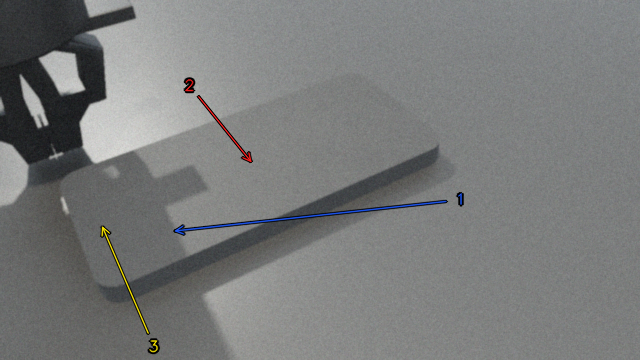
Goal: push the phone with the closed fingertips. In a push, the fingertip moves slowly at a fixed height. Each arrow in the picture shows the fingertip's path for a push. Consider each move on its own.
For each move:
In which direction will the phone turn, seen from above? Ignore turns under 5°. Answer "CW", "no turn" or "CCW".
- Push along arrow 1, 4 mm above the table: CW
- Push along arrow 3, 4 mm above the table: CW
